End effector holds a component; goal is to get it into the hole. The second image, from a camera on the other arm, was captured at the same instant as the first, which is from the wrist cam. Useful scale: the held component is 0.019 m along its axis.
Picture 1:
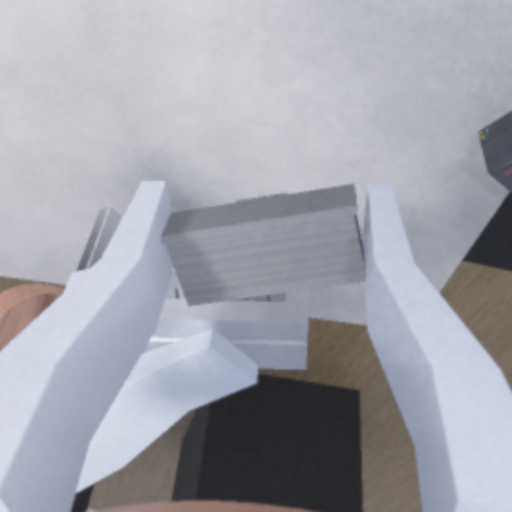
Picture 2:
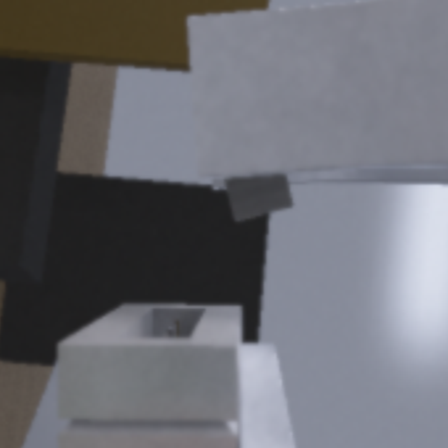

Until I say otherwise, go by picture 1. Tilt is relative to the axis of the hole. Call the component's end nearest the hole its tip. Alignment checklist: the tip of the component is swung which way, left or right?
right

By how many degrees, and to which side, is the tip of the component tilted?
10° to the right

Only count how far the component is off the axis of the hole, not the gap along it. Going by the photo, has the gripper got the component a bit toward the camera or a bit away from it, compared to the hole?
A bit toward the camera, 16 mm.

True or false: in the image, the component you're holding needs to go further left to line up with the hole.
True

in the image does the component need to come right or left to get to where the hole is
left

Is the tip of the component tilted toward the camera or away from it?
toward
